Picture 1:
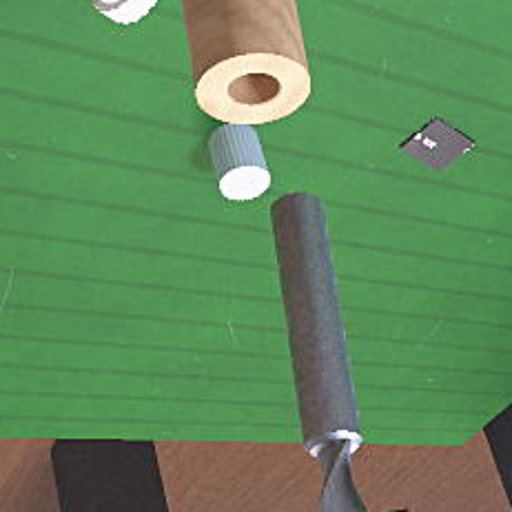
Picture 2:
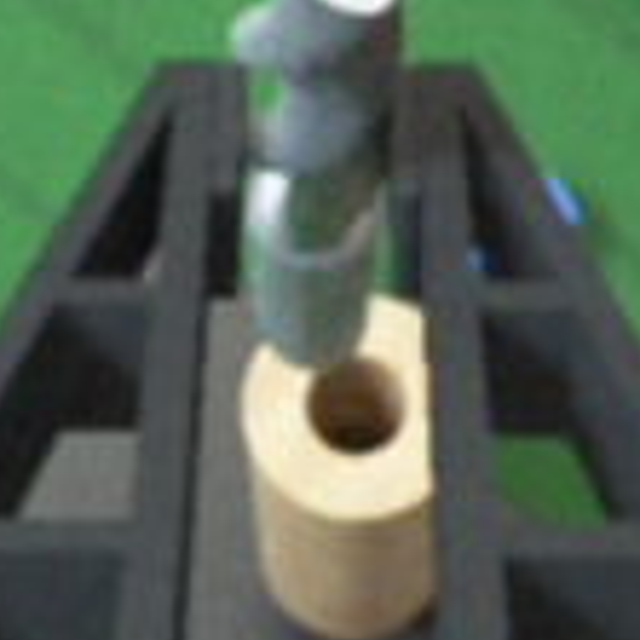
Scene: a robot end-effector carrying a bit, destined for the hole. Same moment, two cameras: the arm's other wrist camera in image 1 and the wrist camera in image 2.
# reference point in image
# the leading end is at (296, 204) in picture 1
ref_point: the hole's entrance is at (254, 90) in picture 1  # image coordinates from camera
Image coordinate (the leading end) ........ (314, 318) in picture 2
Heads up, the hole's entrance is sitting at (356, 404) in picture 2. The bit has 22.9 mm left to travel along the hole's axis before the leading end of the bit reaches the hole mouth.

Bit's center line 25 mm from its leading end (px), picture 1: (315, 331)
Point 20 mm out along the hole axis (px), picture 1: (271, 191)
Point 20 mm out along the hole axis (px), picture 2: (358, 341)
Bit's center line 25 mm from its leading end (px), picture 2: (315, 259)
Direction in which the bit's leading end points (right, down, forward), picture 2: [-0.01, 0.32, 0.95]
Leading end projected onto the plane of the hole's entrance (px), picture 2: (316, 393)
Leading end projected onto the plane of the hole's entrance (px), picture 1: (275, 89)

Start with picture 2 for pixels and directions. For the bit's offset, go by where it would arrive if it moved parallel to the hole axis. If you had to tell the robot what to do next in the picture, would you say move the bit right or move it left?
I'd say move it right.

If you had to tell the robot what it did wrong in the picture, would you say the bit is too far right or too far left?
I'd say it's too far left.

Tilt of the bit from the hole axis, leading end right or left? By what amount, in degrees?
1° left

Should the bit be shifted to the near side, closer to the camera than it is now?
Yes

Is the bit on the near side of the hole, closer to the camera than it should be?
No

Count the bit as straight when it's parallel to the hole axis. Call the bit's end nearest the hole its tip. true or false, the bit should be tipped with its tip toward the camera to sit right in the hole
true

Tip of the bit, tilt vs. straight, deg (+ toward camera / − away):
-7°
